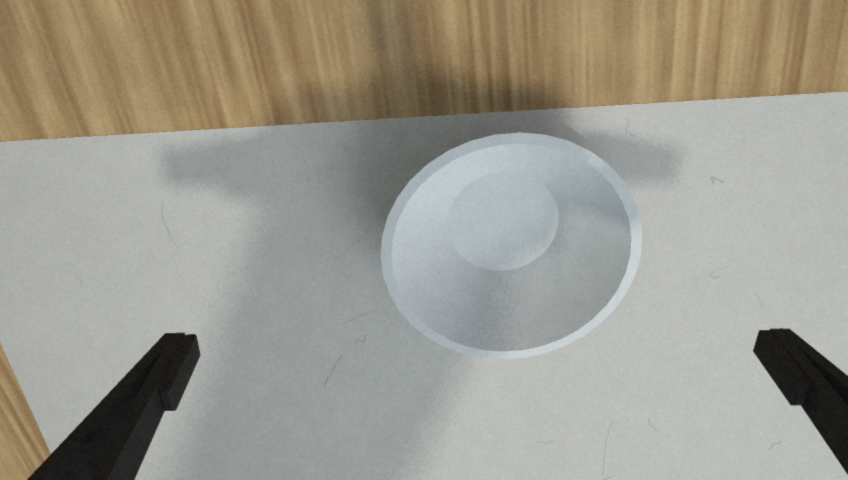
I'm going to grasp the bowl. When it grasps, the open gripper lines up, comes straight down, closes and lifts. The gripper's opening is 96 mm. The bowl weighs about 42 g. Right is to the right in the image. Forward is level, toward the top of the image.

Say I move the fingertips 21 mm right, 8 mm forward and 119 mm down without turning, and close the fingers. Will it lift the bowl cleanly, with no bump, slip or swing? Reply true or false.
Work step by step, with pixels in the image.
Open fingertips: [364, 92] and [661, 91]
Their height above the table: 6 mm
Way in: clear.
Between the pads: nothing. They close 4 mm to the side of it.
Answer: false

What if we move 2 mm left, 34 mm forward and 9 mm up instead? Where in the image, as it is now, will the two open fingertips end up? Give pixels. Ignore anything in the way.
[126, 186] and [824, 182]
